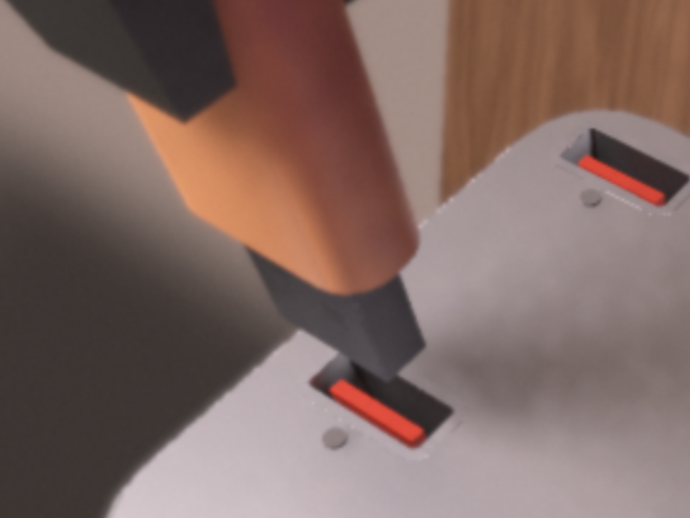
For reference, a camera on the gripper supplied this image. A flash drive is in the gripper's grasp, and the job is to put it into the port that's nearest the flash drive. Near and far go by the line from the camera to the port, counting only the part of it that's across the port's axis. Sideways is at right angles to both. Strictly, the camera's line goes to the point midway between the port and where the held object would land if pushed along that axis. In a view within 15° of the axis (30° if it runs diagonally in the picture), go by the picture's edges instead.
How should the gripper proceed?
It's lined up and straight, so guide it straight in.
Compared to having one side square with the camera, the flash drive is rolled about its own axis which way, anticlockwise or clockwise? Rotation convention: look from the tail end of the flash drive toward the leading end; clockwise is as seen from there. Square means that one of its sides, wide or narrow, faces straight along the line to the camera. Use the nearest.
Anticlockwise
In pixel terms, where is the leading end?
(353, 332)
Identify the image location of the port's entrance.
(380, 397)
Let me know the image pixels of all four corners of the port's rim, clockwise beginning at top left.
(305, 383), (348, 344), (457, 410), (415, 452)
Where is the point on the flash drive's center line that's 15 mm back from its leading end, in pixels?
(289, 188)
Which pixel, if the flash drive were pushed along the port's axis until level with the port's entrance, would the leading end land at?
(381, 395)
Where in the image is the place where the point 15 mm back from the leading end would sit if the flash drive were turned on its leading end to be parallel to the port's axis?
(289, 188)
